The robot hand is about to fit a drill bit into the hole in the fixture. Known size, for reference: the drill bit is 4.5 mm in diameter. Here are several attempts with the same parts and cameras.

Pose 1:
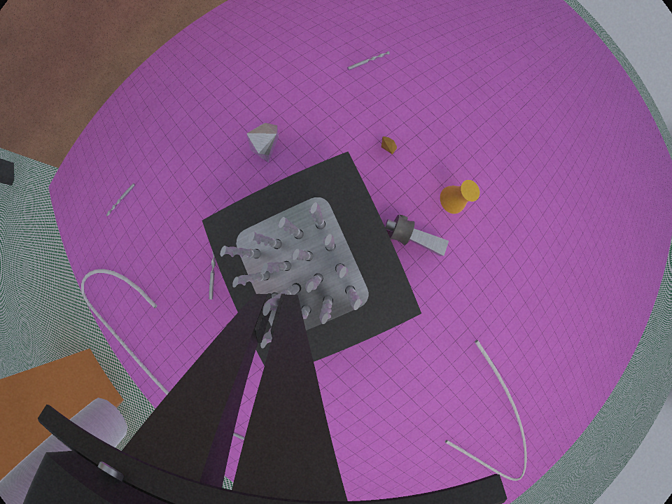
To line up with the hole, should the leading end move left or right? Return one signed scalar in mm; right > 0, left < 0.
0.0

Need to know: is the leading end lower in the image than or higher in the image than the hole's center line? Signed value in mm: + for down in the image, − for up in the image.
0.0

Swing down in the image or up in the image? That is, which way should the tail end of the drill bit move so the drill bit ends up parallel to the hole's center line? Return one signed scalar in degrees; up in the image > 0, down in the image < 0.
0

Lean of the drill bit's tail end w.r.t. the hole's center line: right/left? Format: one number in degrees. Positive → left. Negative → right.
0

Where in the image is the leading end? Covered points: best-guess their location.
(295, 288)

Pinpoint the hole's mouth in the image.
(296, 287)

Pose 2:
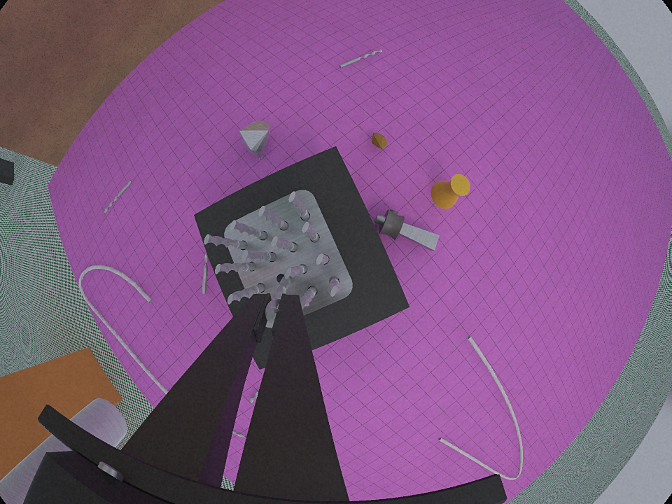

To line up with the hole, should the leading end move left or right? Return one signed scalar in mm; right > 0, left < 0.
-3.7

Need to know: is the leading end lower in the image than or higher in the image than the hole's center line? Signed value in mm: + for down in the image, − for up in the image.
0.1

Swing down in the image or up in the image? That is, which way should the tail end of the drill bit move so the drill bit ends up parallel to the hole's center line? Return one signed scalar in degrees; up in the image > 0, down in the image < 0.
6

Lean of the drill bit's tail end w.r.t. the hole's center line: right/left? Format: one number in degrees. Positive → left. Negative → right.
-6

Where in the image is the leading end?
(286, 279)

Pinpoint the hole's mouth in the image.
(281, 278)

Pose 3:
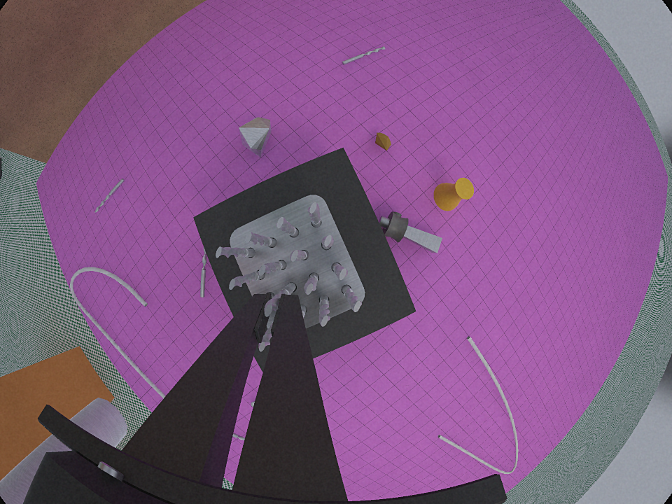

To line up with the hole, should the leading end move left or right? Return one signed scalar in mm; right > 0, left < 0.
0.0

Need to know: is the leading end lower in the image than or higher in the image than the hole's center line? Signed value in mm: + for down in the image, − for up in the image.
-0.4

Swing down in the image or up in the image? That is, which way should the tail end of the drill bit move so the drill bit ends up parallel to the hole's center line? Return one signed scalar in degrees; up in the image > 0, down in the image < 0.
0

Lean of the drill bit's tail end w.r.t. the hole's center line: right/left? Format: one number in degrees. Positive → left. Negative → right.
0

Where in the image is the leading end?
(291, 286)

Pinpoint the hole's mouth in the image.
(291, 287)

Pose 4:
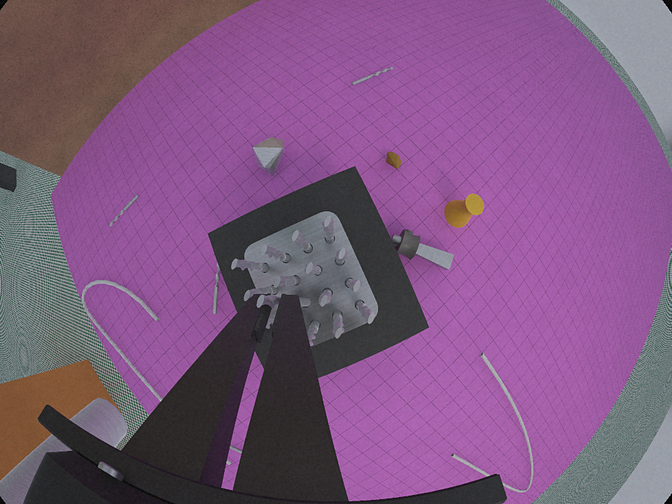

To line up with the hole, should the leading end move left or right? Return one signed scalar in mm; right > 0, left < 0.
-1.0

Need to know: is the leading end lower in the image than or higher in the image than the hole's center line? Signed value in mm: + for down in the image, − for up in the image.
-0.4

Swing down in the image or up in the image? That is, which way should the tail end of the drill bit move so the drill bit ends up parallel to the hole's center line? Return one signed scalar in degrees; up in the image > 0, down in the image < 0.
-6

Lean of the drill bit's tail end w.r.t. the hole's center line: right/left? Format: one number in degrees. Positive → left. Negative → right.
8

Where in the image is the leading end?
(306, 302)

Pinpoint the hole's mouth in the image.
(305, 302)

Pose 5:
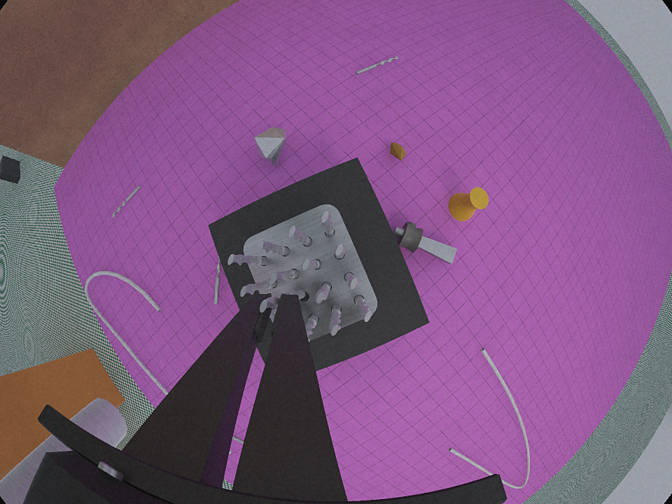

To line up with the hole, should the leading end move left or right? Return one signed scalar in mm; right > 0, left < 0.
1.3

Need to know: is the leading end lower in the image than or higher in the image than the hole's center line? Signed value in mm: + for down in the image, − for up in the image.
-1.4

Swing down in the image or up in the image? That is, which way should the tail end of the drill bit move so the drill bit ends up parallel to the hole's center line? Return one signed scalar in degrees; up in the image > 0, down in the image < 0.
-3

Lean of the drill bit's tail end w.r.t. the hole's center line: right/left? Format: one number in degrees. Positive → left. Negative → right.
3

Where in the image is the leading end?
(301, 294)

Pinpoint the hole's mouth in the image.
(304, 296)

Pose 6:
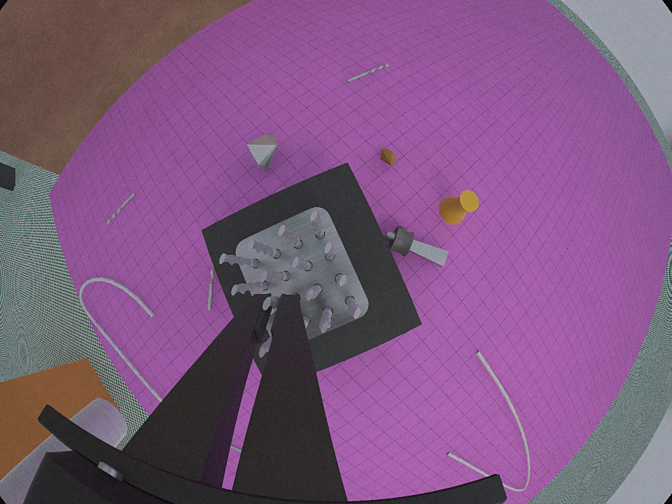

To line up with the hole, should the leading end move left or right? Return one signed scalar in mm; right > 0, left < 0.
0.1

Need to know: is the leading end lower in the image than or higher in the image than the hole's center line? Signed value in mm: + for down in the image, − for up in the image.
-0.1

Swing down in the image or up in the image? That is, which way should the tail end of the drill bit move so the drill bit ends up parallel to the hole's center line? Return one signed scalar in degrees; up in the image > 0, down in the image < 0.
-4

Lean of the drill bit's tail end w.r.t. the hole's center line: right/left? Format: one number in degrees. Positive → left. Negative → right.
0

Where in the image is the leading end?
(295, 298)

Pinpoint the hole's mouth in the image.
(295, 298)

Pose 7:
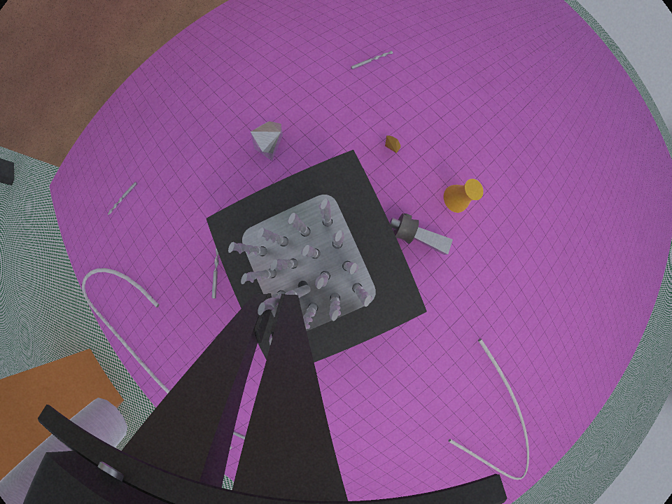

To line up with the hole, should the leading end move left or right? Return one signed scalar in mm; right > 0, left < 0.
-2.2

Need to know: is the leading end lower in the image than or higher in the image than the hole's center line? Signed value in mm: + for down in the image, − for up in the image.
1.5

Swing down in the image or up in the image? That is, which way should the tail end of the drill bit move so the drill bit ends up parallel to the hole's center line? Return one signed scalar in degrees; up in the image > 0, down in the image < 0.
0

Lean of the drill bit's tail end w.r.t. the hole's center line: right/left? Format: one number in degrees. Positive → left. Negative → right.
8

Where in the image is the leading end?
(306, 289)

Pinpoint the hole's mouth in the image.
(303, 285)

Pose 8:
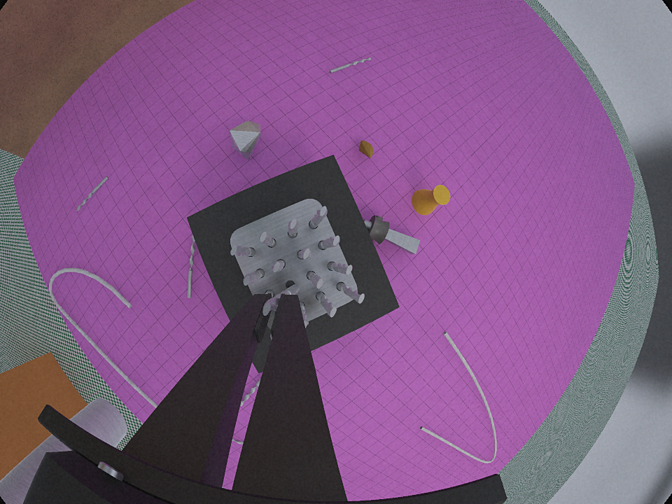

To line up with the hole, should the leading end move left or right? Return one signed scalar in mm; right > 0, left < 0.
-2.8

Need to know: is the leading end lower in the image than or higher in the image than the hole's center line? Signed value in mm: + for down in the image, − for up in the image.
0.9

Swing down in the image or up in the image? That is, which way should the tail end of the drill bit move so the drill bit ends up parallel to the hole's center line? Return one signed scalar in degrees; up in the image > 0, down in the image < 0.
-1

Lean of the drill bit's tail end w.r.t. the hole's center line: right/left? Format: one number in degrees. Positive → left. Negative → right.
10

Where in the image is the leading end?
(295, 288)

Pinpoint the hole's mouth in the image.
(290, 284)
